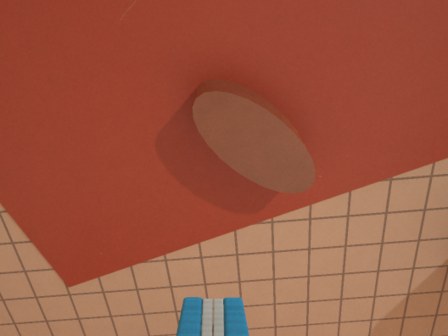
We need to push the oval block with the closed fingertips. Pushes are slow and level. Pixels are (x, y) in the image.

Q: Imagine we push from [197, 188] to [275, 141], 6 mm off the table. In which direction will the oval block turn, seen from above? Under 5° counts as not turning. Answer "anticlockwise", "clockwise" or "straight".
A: anticlockwise
